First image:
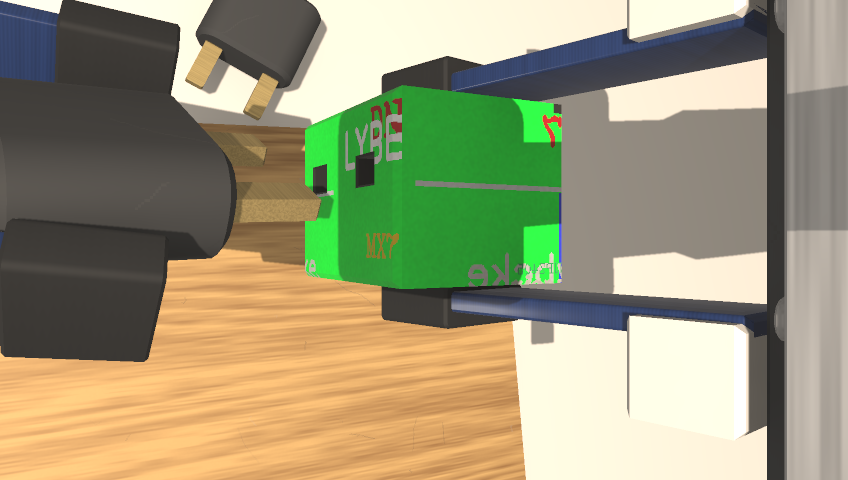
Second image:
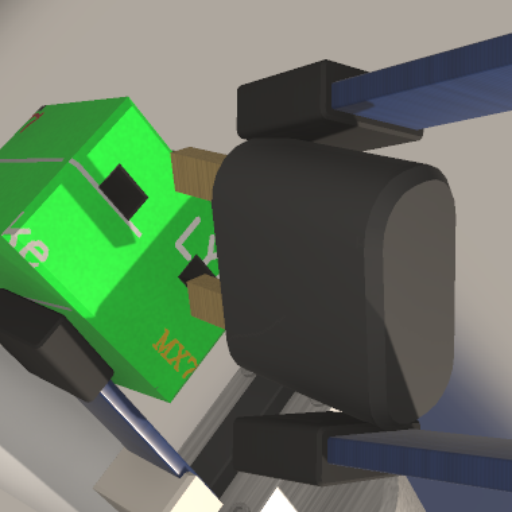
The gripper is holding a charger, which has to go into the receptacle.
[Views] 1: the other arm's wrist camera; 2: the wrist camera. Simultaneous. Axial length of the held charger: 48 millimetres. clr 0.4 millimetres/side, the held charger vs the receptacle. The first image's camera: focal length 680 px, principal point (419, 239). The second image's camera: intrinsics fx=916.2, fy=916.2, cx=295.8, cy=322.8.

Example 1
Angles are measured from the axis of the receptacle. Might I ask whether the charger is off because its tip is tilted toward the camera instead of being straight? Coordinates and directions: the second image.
Yes
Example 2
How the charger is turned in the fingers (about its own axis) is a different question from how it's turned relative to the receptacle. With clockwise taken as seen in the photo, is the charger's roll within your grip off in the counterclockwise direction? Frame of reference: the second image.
Yes
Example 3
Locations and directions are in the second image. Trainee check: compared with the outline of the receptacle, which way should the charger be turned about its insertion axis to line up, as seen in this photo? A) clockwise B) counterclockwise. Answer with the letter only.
B
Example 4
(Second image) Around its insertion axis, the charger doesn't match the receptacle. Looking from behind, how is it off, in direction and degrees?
Clockwise by 29°
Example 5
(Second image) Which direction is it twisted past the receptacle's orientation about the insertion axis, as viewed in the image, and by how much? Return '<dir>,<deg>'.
clockwise,29
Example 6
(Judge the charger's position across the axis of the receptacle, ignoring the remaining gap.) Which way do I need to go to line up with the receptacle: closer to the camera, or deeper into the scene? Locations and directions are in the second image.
Deeper into the scene.
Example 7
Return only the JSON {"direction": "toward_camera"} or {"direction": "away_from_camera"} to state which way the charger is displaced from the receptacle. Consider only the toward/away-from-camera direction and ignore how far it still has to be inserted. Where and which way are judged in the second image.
{"direction": "toward_camera"}
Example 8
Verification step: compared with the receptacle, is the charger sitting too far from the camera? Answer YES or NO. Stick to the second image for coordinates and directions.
NO
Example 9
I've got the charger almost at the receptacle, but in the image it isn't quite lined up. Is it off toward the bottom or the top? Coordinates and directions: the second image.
top
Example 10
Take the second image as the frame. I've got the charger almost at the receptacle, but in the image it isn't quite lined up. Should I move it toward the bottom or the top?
bottom
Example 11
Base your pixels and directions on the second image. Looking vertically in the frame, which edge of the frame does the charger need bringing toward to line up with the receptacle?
The bottom edge
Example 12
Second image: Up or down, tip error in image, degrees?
Up 8°
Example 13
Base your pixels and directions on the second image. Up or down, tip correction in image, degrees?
Down 8°
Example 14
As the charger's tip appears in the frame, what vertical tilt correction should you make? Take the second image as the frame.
Tip tilted down
